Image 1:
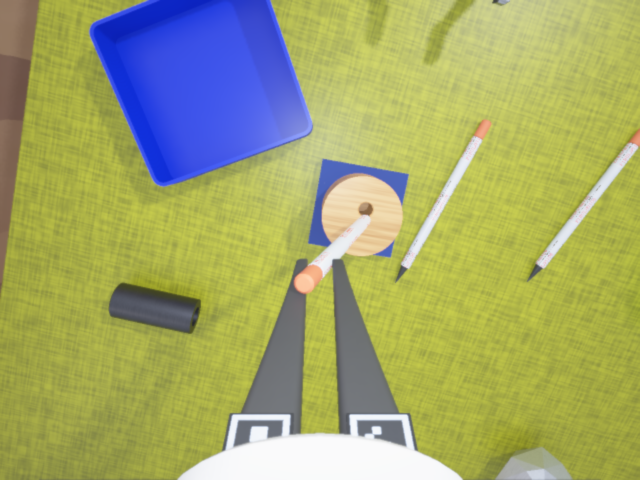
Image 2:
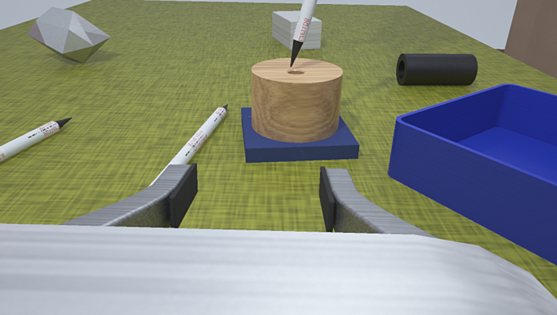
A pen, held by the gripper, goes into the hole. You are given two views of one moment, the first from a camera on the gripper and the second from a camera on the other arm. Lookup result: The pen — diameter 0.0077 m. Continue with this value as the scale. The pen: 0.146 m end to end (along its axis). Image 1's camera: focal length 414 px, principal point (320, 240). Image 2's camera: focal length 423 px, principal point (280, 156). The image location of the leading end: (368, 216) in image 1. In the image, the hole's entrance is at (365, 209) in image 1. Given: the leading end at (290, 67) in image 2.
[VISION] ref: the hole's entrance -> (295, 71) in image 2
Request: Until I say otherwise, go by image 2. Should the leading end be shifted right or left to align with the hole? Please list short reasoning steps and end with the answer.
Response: Leading end at (290, 67), hole at (295, 71)
Gap along the axis ≈ 1.9 mm
Pushed straight in, it lands at (290, 70)
Its miss has a component of 5.4 px left
Scale that way ≈ 1.64 px/mm
Offset = 5.4 / 1.64 = 3.3 mm
So: Right

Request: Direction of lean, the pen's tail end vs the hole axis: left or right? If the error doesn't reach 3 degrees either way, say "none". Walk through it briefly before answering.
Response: Leading end at (290, 67)
30 mm back along its center line: (305, 17)
If it were straight, that would be at (292, 16)
The difference has a component of 13.1 px right
At about 1.71 px/mm, that's 13.1 / 1.71 = 7.7 mm
Its tail end leans asin(7.7 / 30) = 15° that way, so its leading end points left
So: Right

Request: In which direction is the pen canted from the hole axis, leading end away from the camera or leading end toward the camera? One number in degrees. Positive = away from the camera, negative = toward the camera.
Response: -6

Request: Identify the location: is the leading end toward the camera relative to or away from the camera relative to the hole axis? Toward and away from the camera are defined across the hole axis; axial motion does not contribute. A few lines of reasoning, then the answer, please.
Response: Leading end at (290, 67), hole at (295, 71)
Gap along the axis ≈ 1.9 mm
Pushed straight in, it lands at (290, 70)
Its miss has a component of 1.5 px away from the camera
Scale that way ≈ 0.45 px/mm
Offset = 1.5 / 0.45 = 3.3 mm
So: Away

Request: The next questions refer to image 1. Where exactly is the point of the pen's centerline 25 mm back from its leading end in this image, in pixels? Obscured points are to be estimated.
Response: (362, 222)

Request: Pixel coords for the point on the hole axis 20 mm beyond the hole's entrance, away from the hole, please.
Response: (369, 214)

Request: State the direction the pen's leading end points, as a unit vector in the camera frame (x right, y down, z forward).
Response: [0.28, -0.23, 0.93]

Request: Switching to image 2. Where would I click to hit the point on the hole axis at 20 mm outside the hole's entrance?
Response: (297, 38)

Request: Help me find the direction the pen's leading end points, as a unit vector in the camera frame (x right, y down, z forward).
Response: [-0.28, 0.90, 0.35]

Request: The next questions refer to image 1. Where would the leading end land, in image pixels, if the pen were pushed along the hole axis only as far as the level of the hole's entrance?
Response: (368, 215)

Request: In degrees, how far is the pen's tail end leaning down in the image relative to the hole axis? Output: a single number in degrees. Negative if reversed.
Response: 1

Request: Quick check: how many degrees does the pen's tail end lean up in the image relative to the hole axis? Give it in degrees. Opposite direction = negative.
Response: -1
